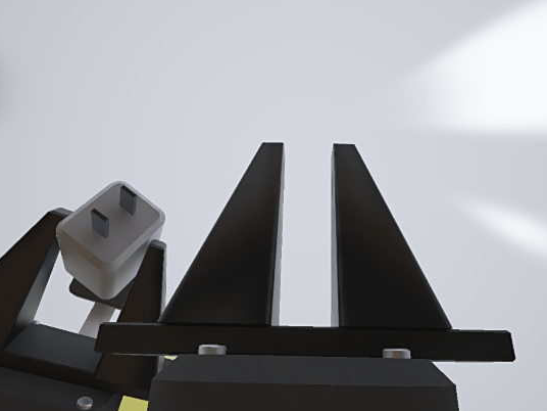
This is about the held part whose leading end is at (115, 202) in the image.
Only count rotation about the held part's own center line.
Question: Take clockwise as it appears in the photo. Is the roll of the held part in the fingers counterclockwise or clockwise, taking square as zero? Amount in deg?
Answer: Clockwise, 21 deg

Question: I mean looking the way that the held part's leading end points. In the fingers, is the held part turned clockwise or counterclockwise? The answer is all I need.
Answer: Counterclockwise
